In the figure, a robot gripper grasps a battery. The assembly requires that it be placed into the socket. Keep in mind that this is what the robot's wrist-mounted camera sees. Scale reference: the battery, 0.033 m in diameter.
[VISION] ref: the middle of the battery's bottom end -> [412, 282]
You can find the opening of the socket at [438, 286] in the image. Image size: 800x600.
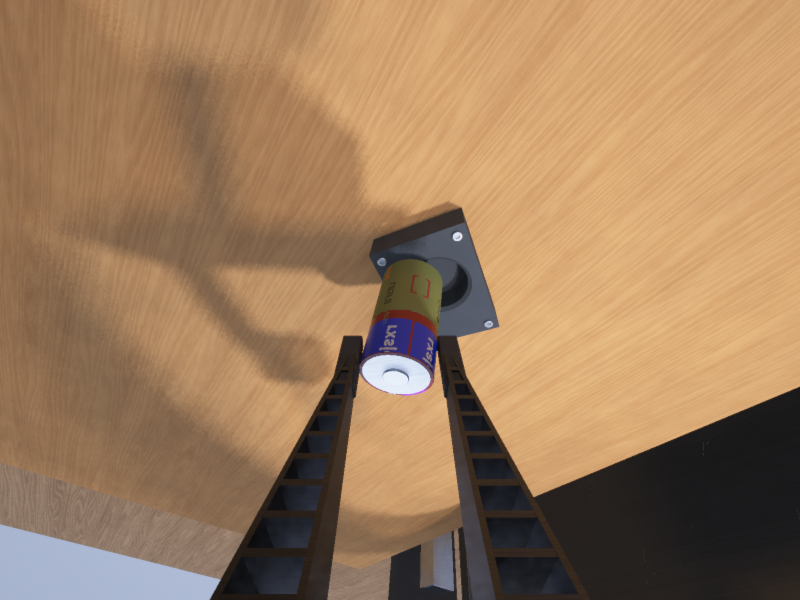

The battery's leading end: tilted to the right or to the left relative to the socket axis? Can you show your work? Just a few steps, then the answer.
Leading end at [412, 282]
50 mm back along its center line: [399, 355]
If it were straight, that would be at [408, 345]
The difference has a component of 9.0 px to the left
At about 2.23 px/mm, that's 9.0 / 2.23 = 4.0 mm
Its back end leans asin(4.0 / 50) = 5° that way, so its leading end points to the right
=> right
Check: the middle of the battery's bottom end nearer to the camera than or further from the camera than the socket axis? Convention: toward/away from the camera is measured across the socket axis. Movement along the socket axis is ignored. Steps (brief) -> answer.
Leading end at [412, 282], socket at [438, 286]
Gap along the axis ≈ 2.5 mm
Pushed straight in, it lands at [412, 279]
Its miss has a component of 6.1 px nearer to the camera
Scale that way ≈ 1.47 px/mm
Offset = 6.1 / 1.47 = 4.1 mm
=> nearer
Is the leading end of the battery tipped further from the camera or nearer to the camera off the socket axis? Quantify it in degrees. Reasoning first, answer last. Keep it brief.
If it were straight, the battery would be seen about 34° from end-on
It's seen about 42° from end-on
Its back end leans 42 - 34 = 8° further from the camera, so its leading end points nearer to the camera
=> nearer, 8 degrees
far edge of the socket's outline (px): [437, 309]
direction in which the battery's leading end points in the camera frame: [0.15, -0.70, 0.70]
